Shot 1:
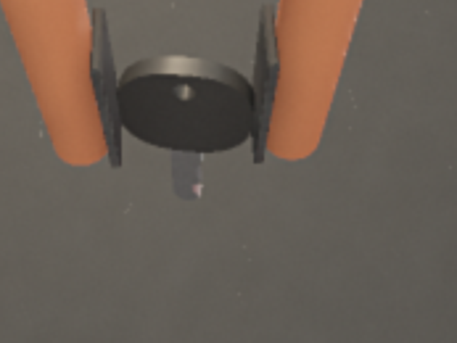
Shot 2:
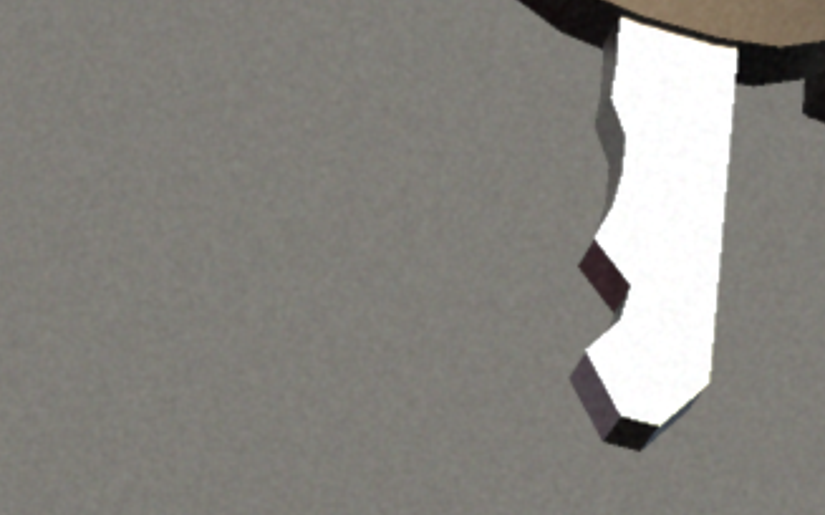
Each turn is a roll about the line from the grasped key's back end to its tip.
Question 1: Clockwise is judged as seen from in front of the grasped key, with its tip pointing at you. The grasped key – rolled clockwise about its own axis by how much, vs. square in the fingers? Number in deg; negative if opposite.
-9
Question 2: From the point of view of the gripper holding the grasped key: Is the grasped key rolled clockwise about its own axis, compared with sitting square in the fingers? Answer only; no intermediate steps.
Yes
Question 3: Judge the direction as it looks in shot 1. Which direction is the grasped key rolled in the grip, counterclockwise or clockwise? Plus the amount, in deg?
9° clockwise
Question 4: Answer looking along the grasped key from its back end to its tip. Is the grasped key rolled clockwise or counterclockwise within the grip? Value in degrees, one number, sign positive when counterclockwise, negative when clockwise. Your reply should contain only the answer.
-9
